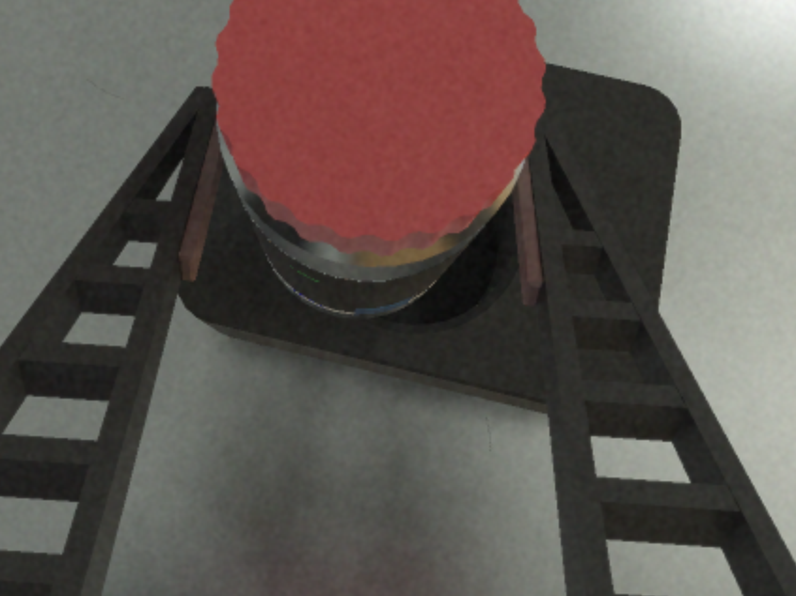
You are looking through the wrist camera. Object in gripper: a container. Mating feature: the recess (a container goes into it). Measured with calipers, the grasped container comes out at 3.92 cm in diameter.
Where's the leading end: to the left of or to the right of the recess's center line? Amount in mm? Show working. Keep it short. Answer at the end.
Leading end at x=358, y=219, recess at x=415, y=218
Gap along the axis ≈ 9.9 mm
Pushed straight in, it lands at x=357, y=228
Its miss has a component of 58.0 px left
Scale that way ≈ 4.72 px/mm
Offset = 58.0 / 4.72 = 12.3 mm
Answer: Left, 12.3 mm
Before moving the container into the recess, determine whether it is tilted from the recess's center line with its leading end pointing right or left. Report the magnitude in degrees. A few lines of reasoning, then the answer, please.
Leading end at x=358, y=219
50 mm back along its center line: x=366, y=164
If it were straight, that would be at x=360, y=159
The difference has a component of 5.6 px right
At about 6.45 px/mm, that's 5.6 / 6.45 = 0.9 mm
Its back end leans asin(0.9 / 50) = 1° that way, so its leading end points left
Answer: Left, 1 deg
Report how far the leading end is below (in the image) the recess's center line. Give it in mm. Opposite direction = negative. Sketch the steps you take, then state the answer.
Leading end at x=358, y=219, recess at x=415, y=218
Gap along the axis ≈ 9.9 mm
Pushed straight in, it lands at x=357, y=228
Its miss has a component of 10.2 px toward the bottom of the picture
Scale that way ≈ 4.71 px/mm
Offset = 10.2 / 4.71 = 2.2 mm
Answer: 2.2
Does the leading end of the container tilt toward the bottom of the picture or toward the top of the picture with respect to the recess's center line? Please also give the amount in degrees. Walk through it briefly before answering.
Leading end at x=358, y=219
50 mm back along its center line: x=366, y=164
If it were straight, that would be at x=360, y=159
The difference has a component of 5.1 px toward the bottom of the picture
At about 6.29 px/mm, that's 5.1 / 6.29 = 0.8 mm
Its back end leans asin(0.8 / 50) = 1° that way, so its leading end points toward the top of the picture
Answer: Up, 1 deg
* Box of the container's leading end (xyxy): [271, 135, 444, 308]
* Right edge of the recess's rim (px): x=517, y=218
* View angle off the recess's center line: 11 deg
